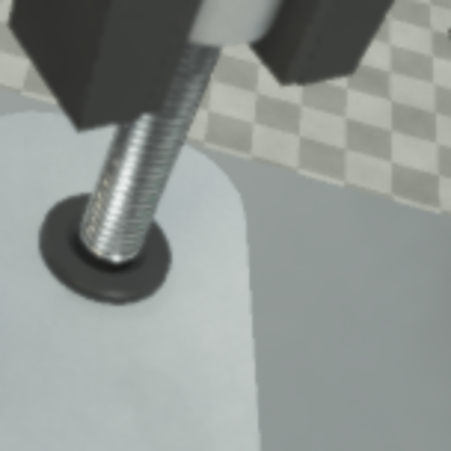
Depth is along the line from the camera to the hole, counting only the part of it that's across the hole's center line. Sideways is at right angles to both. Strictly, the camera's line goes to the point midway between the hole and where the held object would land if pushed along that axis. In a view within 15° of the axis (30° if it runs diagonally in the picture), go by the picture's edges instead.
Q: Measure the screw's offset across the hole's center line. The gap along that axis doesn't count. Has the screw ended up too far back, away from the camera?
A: No
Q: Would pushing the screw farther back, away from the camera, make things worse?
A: No
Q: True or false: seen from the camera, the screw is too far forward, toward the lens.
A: True
